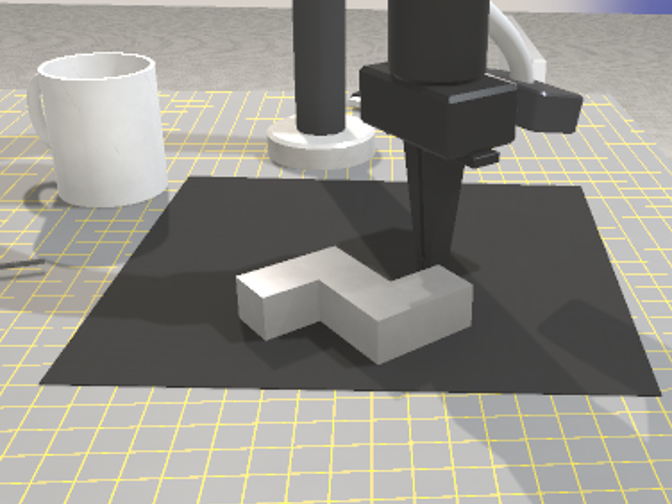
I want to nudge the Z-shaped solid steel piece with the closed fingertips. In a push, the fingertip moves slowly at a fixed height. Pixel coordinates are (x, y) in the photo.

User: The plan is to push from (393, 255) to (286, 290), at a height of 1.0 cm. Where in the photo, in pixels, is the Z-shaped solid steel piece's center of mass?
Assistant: (354, 301)

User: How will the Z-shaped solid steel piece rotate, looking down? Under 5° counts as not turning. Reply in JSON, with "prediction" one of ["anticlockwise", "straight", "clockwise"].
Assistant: {"prediction": "anticlockwise"}
